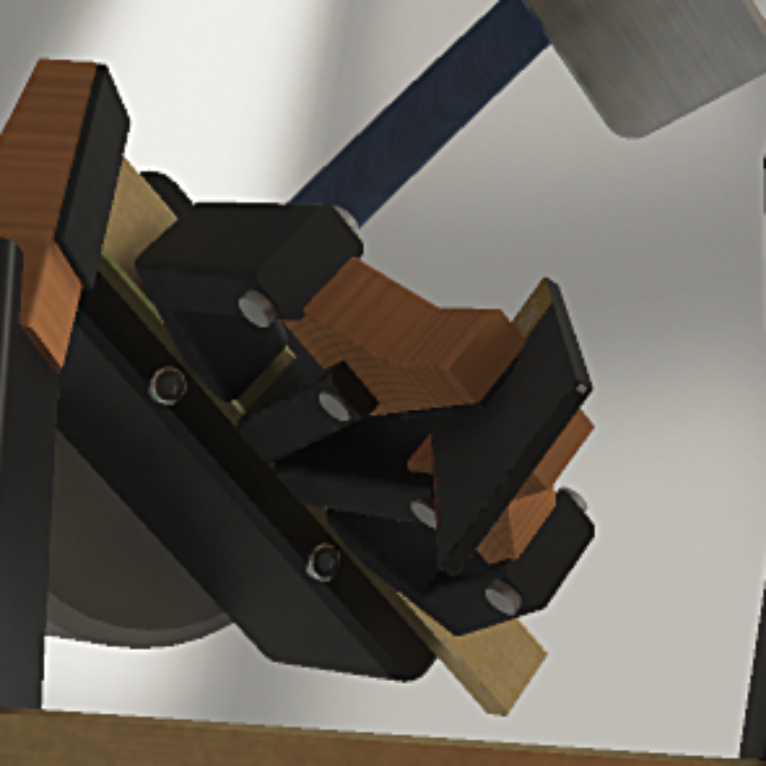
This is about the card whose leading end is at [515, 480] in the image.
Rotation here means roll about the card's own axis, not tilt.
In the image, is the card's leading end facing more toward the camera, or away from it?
Toward

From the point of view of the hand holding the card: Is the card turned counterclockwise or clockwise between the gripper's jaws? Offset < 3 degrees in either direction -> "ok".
Clockwise
